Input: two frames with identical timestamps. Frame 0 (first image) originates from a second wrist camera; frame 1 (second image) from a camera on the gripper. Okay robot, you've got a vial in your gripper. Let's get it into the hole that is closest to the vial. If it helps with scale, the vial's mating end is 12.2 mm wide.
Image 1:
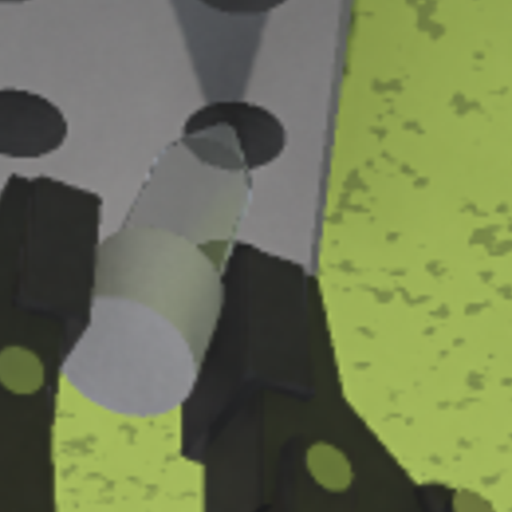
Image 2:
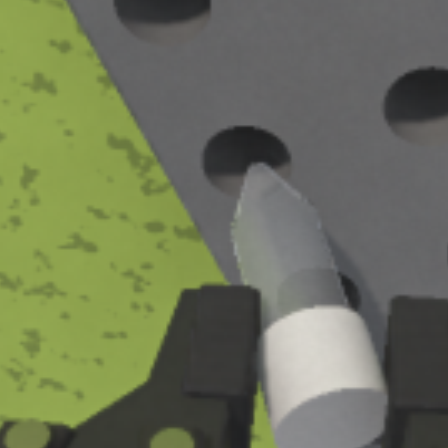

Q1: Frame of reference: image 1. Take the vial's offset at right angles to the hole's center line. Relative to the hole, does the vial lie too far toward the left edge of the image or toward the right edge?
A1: It lies too far toward the left edge.
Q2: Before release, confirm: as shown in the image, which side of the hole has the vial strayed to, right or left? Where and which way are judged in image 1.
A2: Left
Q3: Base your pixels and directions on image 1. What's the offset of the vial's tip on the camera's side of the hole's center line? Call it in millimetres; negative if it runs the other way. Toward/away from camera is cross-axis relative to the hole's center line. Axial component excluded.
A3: 1.2
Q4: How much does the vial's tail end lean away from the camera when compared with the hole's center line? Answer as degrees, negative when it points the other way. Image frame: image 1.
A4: -16
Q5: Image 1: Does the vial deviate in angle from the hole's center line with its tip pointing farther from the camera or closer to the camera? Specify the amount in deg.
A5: 16° farther
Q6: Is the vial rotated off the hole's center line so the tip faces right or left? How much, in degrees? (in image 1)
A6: 12° right
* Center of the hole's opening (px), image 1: (233, 136)
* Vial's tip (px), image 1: (224, 133)
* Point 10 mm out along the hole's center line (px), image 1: (231, 198)
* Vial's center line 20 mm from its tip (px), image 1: (182, 224)
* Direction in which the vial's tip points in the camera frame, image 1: [0.30, -0.40, 0.86]
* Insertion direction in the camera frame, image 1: [0.10, -0.65, 0.75]
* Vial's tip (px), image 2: (257, 170)
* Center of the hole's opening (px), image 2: (246, 163)
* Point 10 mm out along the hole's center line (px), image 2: (239, 205)
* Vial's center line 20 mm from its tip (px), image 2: (289, 276)
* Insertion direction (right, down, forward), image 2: [0.06, -0.51, 0.86]
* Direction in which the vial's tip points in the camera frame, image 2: [-0.24, -0.64, 0.73]
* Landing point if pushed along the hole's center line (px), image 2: (258, 167)
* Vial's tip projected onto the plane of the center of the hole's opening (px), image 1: (224, 129)
